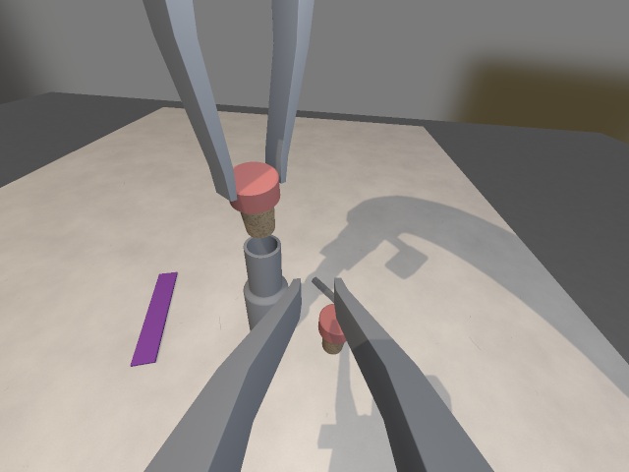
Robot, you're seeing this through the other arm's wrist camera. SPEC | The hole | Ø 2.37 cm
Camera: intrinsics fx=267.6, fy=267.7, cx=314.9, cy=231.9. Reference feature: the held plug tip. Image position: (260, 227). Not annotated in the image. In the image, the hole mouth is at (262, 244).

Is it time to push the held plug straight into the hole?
Not yet. Tilt the held plug's top 4° to the right and 10° further from the camera, pivoting on its tip. Then guide it straight in.
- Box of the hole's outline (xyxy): [246, 235, 277, 255]
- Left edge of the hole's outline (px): (246, 246)
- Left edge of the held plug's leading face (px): (246, 229)
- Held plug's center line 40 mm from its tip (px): (252, 184)
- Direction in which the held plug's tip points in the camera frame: [-0.03, 0.66, 0.75]
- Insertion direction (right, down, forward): [-0.06, 0.78, 0.62]
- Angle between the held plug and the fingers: 14°
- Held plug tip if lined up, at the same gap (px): (260, 227)
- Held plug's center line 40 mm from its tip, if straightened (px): (256, 177)
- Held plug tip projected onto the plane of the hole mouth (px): (262, 244)
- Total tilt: 11°
